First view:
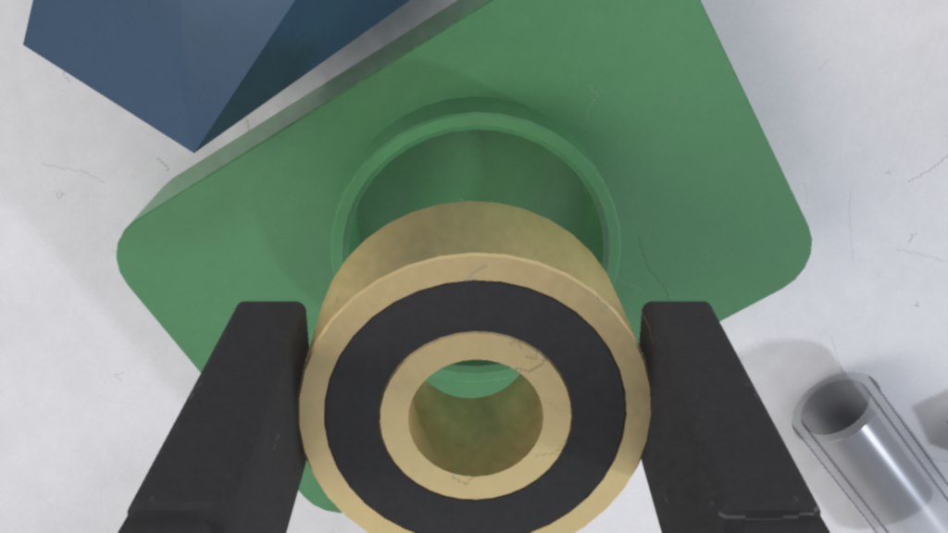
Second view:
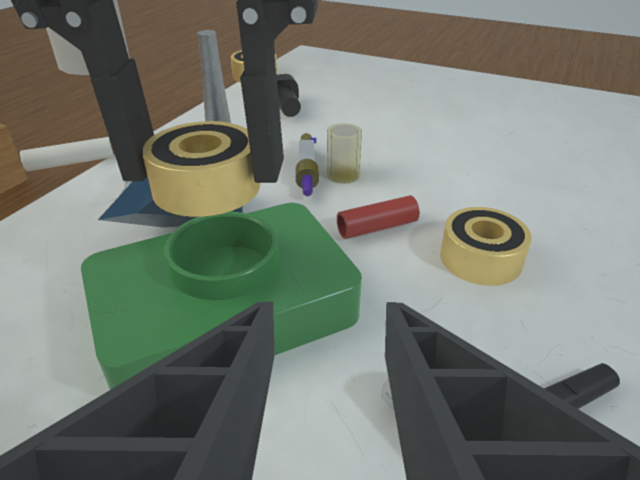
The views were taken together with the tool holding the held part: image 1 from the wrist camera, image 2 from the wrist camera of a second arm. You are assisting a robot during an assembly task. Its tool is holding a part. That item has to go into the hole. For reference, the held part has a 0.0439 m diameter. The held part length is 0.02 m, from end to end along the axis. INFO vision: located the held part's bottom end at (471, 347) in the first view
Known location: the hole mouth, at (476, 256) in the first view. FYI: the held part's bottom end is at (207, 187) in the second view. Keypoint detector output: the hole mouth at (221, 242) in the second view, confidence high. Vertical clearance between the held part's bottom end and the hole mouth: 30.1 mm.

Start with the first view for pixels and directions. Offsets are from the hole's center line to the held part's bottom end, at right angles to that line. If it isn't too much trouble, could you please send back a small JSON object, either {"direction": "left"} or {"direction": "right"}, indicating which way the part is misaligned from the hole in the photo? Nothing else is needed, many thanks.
{"direction": "left"}
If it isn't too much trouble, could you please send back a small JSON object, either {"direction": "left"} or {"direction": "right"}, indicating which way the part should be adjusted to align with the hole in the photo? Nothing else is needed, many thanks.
{"direction": "right"}
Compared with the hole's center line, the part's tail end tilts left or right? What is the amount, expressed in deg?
0°
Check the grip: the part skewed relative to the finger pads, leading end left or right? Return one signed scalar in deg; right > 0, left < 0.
-2
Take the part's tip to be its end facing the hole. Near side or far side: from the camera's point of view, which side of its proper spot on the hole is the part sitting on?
Far side
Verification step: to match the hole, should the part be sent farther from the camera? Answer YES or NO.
NO
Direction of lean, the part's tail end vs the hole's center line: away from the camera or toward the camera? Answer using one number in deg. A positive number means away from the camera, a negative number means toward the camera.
-1
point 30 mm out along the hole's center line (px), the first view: (485, 335)
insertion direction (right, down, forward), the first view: [-0.04, -0.39, 0.92]
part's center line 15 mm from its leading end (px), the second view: (201, 154)
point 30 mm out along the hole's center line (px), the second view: (212, 185)
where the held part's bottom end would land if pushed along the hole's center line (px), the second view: (215, 244)
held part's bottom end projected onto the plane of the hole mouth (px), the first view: (464, 265)
